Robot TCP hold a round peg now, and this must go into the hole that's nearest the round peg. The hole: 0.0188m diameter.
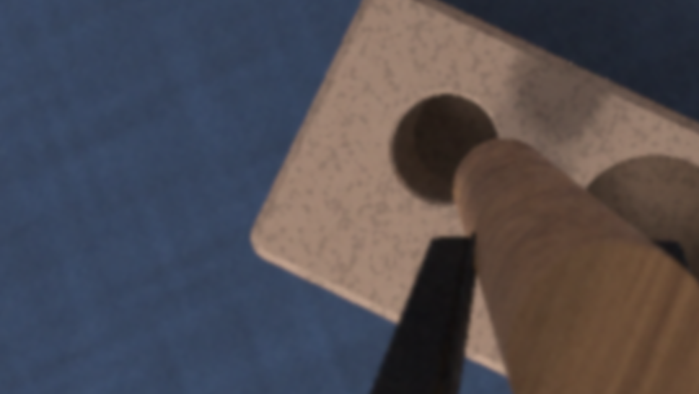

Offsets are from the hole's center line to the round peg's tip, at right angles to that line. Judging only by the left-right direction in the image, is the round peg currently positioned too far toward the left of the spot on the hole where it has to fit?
No

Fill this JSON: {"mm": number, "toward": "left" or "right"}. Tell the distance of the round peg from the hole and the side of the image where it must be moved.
{"mm": 10.6, "toward": "left"}

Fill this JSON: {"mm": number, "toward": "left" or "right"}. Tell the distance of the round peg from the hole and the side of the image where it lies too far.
{"mm": 10.6, "toward": "right"}

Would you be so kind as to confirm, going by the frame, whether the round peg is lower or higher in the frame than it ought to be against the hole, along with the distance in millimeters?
Lower, 5.9 mm

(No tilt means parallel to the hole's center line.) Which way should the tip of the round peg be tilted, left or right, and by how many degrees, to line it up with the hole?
Right, 8 degrees
